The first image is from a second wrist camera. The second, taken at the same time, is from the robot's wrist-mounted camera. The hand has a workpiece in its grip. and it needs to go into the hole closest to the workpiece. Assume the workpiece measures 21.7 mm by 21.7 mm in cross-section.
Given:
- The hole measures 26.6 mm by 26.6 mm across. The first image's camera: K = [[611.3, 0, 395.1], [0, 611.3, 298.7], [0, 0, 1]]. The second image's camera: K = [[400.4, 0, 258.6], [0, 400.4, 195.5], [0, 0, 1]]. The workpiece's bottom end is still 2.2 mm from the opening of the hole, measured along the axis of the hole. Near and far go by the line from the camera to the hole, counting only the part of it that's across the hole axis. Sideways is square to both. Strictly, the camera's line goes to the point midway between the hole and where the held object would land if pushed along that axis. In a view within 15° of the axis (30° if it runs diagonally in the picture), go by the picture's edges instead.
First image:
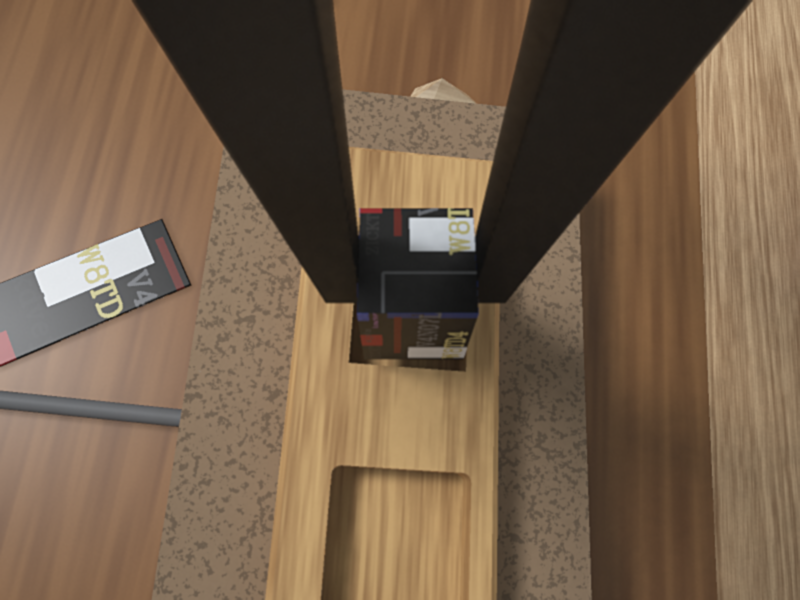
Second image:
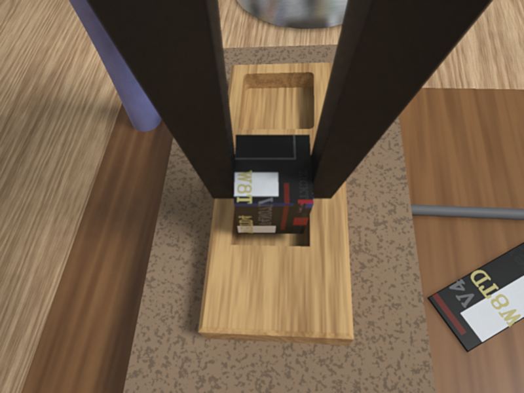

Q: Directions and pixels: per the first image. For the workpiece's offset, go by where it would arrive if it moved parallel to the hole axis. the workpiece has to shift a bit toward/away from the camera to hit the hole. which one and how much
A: away, 1.1 mm

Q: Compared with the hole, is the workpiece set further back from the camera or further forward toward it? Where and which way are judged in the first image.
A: Further forward

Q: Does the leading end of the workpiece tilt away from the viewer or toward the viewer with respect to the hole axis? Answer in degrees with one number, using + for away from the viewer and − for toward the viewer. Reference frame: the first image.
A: -3.4

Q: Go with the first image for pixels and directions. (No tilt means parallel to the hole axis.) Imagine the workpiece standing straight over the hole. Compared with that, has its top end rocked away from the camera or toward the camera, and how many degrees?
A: Away from the camera, 3.4 degrees.

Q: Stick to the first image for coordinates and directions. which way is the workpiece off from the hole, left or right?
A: right

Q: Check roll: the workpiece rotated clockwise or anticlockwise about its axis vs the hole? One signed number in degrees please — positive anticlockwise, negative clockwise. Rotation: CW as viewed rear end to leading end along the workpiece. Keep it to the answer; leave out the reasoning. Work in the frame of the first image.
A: 3.1
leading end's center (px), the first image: (413, 313)
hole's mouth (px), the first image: (410, 310)
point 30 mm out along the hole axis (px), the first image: (429, 267)
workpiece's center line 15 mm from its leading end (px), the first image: (415, 286)
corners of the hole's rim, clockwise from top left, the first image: (357, 251), (468, 261), (466, 371), (348, 363)
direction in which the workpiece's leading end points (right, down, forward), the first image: [0.00, 0.38, 0.92]
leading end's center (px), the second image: (270, 203)
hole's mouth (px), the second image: (271, 210)
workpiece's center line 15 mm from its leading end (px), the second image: (271, 186)
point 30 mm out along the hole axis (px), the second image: (265, 163)
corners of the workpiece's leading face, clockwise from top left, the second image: (239, 175), (300, 175), (303, 233), (238, 233)
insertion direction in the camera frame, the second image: [0.09, 0.48, 0.88]
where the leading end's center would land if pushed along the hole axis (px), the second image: (271, 206)
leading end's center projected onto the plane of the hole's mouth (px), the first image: (412, 316)

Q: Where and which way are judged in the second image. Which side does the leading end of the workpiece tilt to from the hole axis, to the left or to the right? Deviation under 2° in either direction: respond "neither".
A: left

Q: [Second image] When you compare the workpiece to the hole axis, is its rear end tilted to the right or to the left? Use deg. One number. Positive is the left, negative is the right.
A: -4.5
